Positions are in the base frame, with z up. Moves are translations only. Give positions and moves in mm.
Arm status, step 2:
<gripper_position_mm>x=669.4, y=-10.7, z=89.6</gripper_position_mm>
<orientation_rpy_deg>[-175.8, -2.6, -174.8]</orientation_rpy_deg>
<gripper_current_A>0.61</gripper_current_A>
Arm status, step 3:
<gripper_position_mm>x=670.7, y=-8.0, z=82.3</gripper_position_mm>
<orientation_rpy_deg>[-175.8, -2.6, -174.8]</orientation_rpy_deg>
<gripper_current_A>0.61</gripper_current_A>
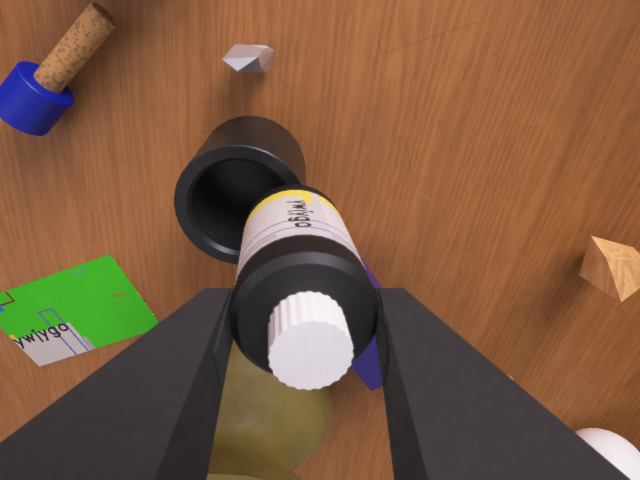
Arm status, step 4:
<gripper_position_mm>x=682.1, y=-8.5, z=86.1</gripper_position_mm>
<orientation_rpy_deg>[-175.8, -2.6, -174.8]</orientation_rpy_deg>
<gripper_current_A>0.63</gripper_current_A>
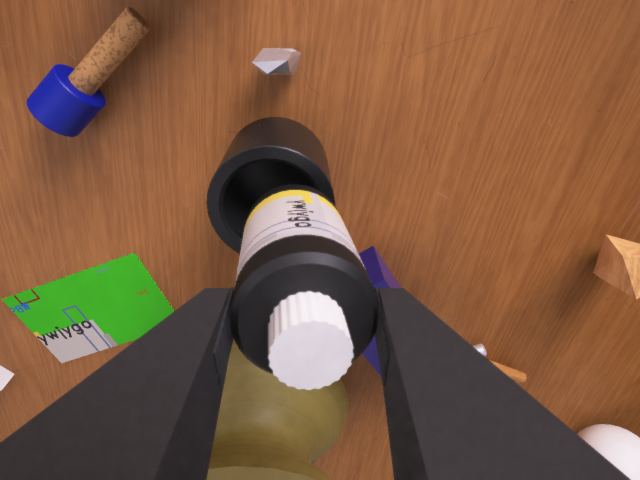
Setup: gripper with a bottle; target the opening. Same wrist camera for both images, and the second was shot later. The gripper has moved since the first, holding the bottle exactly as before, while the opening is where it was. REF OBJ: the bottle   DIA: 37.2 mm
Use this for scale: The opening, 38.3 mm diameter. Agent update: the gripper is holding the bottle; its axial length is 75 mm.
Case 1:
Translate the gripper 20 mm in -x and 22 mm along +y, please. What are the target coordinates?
x=662.1, y=13.5, z=86.1
